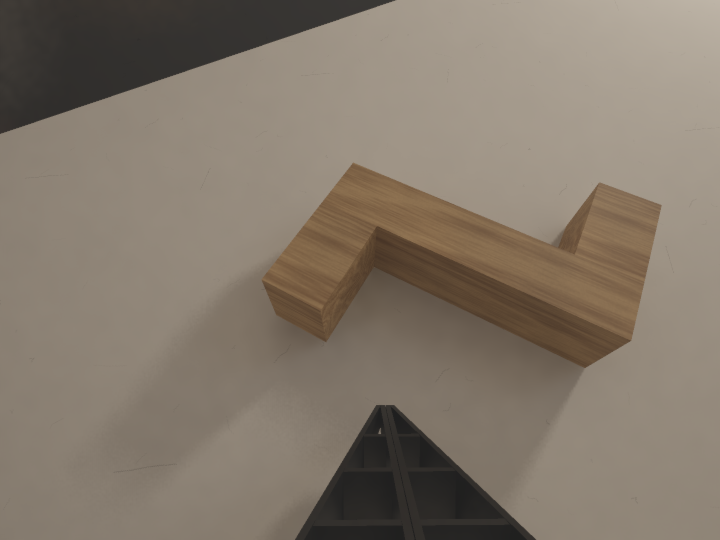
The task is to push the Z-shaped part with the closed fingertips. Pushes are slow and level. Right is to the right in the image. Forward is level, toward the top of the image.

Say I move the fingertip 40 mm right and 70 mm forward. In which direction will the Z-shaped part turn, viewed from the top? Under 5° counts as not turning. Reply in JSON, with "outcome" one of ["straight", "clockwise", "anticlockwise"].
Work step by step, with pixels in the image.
The push goes from [385, 415] to [472, 245].
In the image, it goes mostly up.
The center of mass is at [464, 261].
The push's line passes through the center of mass.
Pushing up, through the center of mass, slides it with almost no turn.
Answer: {"outcome": "straight"}

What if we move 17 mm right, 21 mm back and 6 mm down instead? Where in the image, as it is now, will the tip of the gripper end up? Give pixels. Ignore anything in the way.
[437, 485]

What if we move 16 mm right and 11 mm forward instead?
[429, 384]

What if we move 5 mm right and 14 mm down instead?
[396, 422]

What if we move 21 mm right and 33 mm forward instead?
[437, 326]

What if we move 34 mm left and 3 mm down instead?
[286, 417]

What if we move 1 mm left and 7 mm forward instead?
[380, 396]
